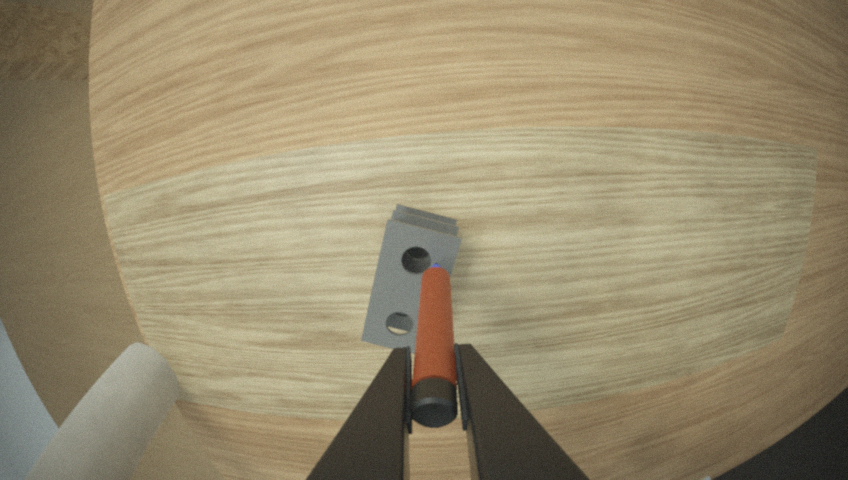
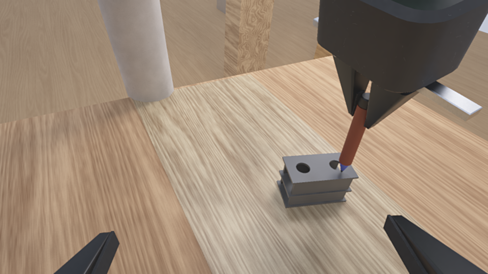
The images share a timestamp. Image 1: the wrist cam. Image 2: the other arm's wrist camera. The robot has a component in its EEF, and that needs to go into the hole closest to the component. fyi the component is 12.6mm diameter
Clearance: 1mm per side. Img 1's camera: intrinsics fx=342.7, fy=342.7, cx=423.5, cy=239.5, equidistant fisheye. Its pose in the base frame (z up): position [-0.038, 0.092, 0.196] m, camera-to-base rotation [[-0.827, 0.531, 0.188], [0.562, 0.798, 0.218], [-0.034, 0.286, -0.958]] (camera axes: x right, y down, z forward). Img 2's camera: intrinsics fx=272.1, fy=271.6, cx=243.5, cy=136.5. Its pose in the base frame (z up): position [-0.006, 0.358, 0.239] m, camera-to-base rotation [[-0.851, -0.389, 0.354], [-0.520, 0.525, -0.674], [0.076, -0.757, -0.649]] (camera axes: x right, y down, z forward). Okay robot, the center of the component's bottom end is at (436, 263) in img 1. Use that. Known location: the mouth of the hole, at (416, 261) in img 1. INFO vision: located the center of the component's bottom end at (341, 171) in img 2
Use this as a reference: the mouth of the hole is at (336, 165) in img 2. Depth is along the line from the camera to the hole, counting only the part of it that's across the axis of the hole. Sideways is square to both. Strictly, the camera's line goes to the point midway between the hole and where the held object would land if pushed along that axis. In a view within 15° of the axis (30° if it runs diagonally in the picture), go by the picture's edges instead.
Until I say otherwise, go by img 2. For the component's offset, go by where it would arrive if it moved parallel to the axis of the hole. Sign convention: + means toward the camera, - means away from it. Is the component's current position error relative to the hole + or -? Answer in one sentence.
The error is +.

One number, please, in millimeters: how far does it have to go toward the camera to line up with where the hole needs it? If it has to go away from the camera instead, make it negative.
-6.6 mm

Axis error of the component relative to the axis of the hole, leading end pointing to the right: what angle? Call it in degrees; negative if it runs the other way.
3

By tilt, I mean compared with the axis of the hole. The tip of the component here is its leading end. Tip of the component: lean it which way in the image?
Left

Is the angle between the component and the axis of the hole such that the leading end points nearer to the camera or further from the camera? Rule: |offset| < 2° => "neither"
Further

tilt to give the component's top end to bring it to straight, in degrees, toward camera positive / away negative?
-4°
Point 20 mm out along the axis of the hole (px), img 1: (413, 277)
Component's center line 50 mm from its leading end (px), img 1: (435, 324)
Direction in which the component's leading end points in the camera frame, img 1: [0.04, -0.37, 0.93]
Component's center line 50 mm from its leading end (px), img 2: (354, 135)
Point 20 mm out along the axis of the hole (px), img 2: (342, 151)
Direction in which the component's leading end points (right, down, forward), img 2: [0.00, 0.74, 0.67]
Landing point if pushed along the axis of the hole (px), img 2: (341, 172)
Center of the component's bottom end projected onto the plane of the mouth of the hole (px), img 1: (436, 263)

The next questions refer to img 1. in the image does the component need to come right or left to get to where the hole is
left

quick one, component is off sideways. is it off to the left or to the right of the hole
to the right
